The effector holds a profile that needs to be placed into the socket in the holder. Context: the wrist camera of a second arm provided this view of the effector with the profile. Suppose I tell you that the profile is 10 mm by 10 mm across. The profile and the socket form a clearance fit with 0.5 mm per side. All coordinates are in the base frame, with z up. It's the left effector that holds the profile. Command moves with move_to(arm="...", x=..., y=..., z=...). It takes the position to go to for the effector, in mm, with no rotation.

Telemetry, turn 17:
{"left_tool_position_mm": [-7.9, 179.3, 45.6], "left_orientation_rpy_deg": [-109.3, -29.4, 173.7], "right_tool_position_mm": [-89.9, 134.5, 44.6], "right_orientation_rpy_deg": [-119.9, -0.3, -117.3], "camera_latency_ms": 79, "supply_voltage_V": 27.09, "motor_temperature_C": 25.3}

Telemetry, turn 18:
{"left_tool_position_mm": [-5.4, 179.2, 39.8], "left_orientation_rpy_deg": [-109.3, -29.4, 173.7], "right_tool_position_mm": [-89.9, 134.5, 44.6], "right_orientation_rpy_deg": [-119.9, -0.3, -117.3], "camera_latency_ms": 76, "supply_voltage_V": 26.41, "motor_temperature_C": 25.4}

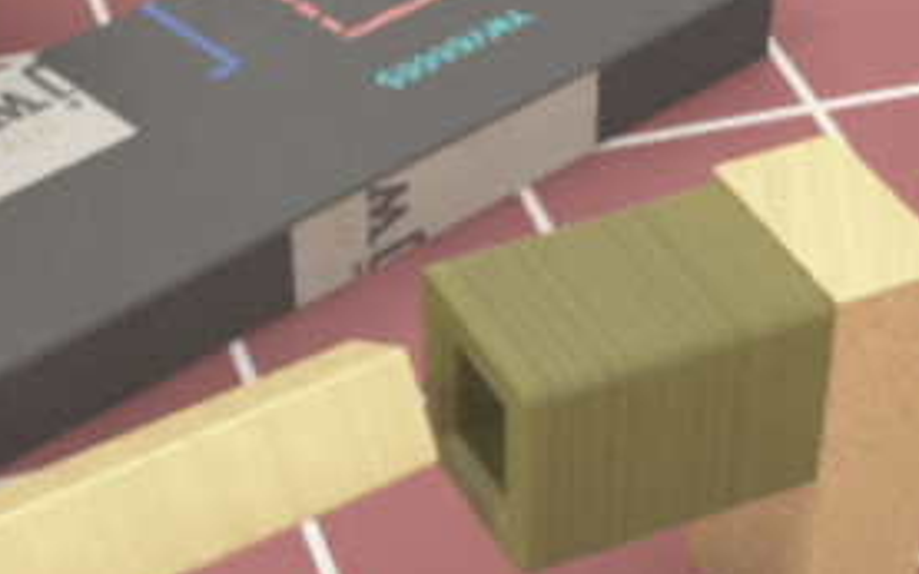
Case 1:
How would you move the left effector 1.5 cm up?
move_to(arm="left", x=-5.4, y=179.2, z=54.8)
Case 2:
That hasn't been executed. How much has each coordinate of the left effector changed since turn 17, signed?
[2.5, -0.1, -5.8]
